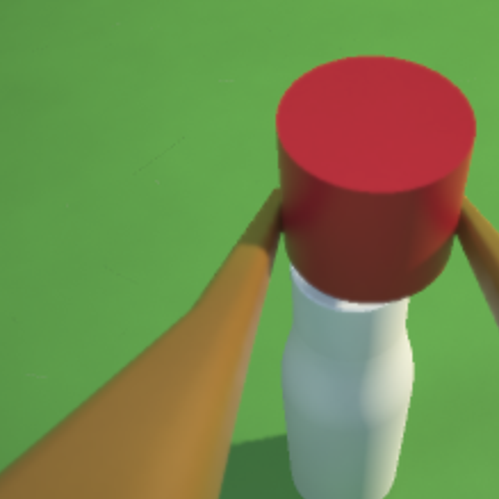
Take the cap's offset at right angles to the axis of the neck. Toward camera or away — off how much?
6 mm toward the camera.
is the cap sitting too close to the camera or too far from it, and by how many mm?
too close to the camera, 6 mm
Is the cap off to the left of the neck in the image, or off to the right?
It's off to the right.
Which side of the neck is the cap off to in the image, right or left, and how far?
Right, 3 mm
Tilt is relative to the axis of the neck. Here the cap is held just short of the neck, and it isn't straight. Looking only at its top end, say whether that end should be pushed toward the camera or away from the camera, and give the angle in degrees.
Away from the camera, 3.7°
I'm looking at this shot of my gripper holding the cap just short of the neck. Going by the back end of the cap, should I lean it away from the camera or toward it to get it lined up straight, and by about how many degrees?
Away from the camera, 3.7°
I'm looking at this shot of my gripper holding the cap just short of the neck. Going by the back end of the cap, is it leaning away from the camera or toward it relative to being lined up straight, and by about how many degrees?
Toward the camera, 3.7°
